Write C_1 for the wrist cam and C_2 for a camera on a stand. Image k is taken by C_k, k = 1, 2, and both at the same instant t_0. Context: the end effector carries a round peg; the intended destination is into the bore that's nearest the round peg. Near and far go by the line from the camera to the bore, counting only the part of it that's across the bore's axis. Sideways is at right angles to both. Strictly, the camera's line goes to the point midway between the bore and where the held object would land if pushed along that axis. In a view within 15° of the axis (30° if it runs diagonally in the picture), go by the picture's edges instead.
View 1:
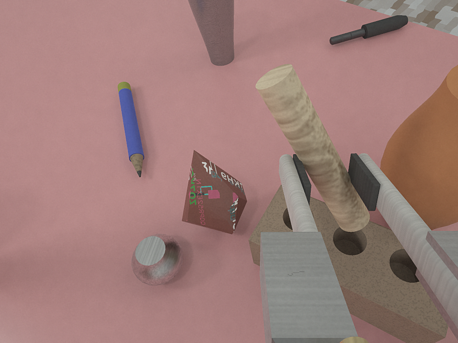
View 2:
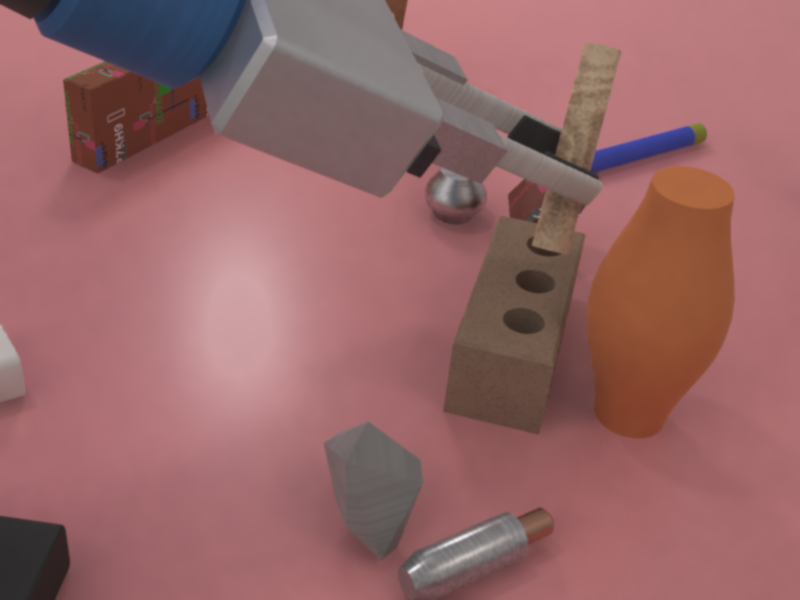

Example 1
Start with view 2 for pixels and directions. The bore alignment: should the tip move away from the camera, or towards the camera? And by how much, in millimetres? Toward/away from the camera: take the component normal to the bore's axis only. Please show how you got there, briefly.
View 2: tip at (550, 249), bore at (535, 281)
View 1: tip at (353, 219), bore at (349, 239)
Let g be the gap along the axis, d the offset away from view 2's camera, and s the offset to the right in view 2
s ≈ 3.1 mm
In view 2 it looks 12.6 mm out along the axis: 0.82 g + 0.57 d = 12.6
In view 1 it looks -1.3 mm across the axis (right is positive): -1.0 d + 0.01 s = -1.3
Solving: g = 14.4 mm, d = 1.3 mm
Final answer: towards, 1.3 mm
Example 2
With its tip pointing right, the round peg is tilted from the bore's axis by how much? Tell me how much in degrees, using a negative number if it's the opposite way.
-3
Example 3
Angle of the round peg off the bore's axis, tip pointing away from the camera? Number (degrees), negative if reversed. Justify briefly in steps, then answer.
If it were straight, the round peg would be seen about 57° from end-on
It's seen about 88° from end-on
Its upper end leans 88 - 57 = 31° away from the camera, so its tip points towards the camera
Final answer: -31
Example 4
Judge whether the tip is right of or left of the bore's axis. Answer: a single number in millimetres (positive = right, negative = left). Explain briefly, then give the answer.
Tip at (550, 249), bore at (535, 281)
Gap along the axis ≈ 14.5 mm
Pushed straight in, it lands at (543, 281)
Its miss has a component of 8.3 px right
Scale that way ≈ 2.65 px/mm
Offset = 8.3 / 2.65 = 3.1 mm
Final answer: +3.1
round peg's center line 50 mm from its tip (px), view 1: (306, 134)
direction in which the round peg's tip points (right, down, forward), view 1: [0.53, 0.70, 0.49]
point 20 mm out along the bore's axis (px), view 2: (543, 237)
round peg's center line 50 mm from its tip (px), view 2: (584, 117)
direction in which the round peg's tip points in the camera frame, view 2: [-0.24, 0.96, 0.12]
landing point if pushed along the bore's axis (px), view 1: (349, 233)
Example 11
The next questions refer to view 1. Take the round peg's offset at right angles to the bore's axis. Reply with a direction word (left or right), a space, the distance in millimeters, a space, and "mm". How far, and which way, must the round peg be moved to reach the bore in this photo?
right 1.2 mm
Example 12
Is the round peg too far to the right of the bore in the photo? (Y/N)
N
